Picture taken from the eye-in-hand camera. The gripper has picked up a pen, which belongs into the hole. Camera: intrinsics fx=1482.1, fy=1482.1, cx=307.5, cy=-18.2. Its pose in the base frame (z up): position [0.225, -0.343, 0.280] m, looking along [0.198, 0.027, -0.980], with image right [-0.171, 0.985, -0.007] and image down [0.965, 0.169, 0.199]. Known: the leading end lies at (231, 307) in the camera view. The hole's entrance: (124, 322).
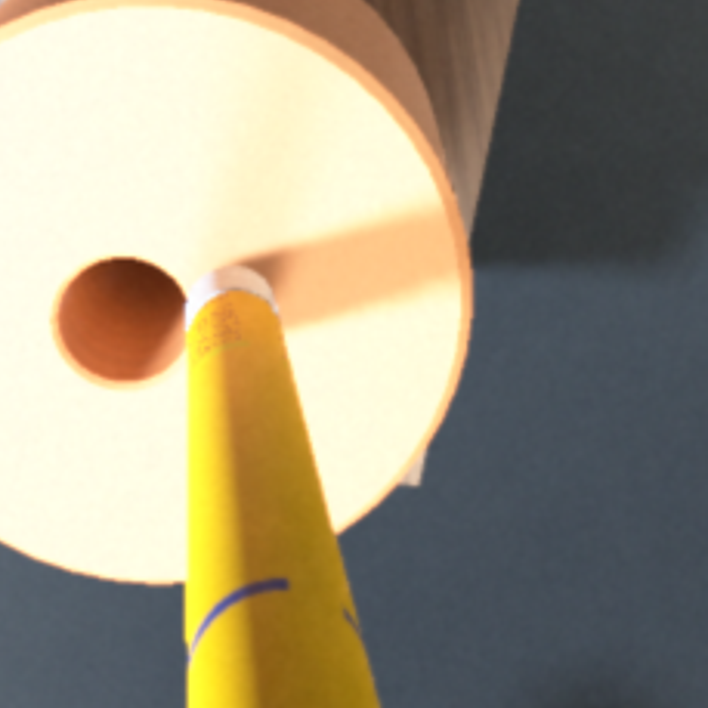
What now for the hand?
Tilt the pen's tail end 3° left and 11° away from the camera, pivoting on its leading end. Shift the pen 11 mm left and 5 mm away from the camera. Then guide it straight in.
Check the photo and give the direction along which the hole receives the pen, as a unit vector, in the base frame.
[0.00, 0.00, -1.00]
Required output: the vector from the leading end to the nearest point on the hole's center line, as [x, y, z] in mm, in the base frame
[4.3, -11.5, 0.0]
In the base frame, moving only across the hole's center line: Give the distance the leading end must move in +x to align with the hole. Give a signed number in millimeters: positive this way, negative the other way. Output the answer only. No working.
4
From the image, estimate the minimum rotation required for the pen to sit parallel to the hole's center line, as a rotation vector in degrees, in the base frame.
[3, 11, 0]
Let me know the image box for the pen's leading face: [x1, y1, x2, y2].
[196, 272, 266, 342]
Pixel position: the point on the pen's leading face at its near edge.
(238, 273)
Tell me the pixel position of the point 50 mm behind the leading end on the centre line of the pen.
(250, 460)
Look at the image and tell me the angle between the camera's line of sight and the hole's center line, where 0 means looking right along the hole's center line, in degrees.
25°
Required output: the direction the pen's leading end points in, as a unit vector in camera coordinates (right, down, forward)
[-0.08, -0.02, 1.00]
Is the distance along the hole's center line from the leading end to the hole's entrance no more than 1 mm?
Yes
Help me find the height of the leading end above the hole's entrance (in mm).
1 mm
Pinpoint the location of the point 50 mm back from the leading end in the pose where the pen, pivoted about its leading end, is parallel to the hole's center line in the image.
(194, 572)
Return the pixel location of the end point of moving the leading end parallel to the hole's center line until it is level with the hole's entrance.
(231, 304)
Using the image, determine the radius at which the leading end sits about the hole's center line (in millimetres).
12 mm
